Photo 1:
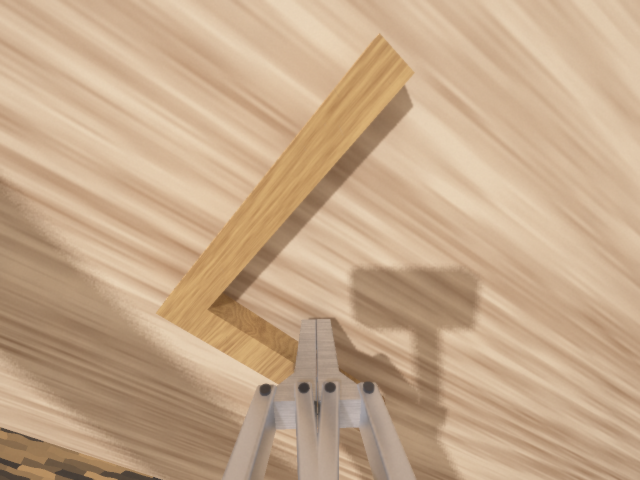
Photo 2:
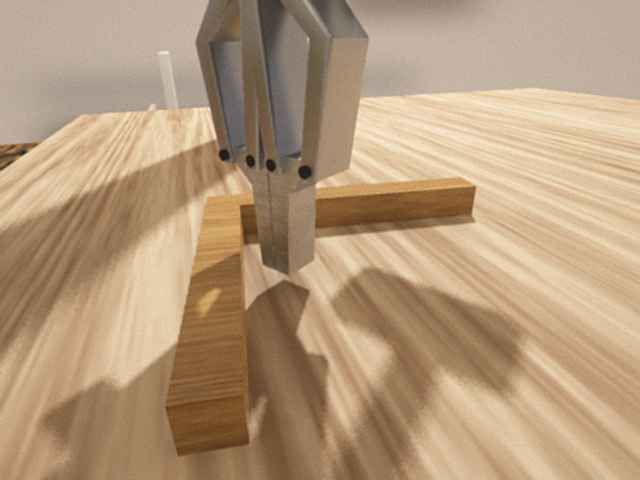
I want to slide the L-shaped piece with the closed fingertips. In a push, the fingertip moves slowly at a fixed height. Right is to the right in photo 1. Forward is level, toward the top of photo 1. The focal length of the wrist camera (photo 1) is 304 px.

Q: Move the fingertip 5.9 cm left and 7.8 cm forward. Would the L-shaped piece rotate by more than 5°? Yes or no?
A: No
